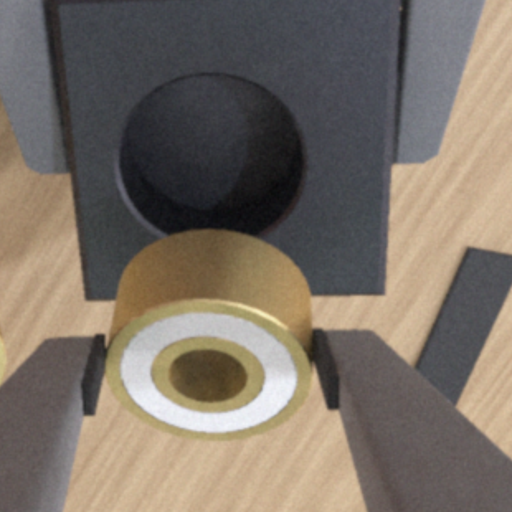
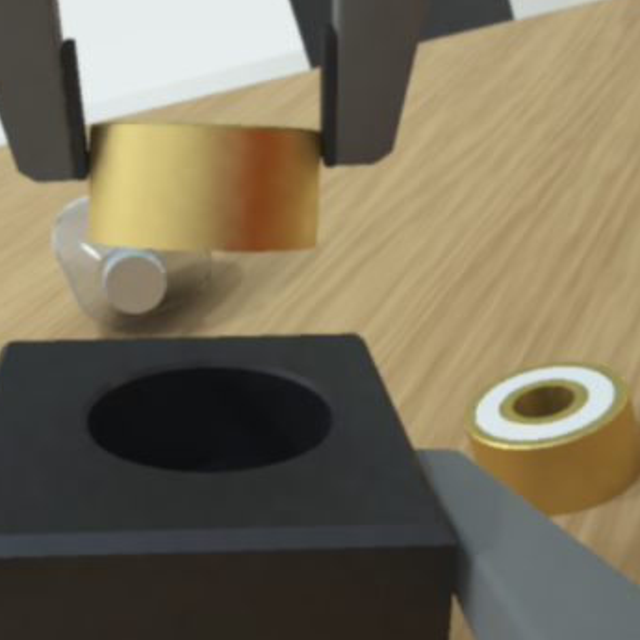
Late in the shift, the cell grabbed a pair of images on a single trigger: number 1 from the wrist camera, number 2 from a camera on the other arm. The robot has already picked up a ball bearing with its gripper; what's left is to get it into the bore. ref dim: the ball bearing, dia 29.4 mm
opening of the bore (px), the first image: (210, 166)
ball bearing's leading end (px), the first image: (213, 304)
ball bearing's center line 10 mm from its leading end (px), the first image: (209, 352)
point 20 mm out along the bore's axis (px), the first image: (207, 222)
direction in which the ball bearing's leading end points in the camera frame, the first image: [0.08, -0.64, 0.77]
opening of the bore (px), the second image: (209, 410)
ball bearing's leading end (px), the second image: (202, 242)
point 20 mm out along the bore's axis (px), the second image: (207, 251)
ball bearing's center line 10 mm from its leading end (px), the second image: (204, 163)
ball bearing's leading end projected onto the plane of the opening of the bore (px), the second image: (204, 359)
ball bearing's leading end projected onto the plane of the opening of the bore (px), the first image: (215, 252)
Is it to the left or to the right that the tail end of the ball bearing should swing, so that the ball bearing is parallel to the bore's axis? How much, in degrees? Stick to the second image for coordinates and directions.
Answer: left, 2°
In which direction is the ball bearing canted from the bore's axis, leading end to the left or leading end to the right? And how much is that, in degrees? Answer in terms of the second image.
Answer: left, 2°
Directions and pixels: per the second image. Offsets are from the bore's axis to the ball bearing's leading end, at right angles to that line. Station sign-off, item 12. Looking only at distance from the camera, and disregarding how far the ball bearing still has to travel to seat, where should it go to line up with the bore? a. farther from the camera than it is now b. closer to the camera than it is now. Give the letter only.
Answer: b
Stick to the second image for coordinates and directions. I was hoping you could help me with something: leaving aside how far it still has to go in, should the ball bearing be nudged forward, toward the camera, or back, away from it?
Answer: forward
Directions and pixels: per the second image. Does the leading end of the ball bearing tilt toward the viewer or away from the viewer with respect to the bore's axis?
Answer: toward
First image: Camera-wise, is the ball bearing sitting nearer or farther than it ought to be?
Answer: farther
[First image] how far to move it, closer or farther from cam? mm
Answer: closer, 16 mm
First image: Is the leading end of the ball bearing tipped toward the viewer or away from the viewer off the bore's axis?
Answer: toward
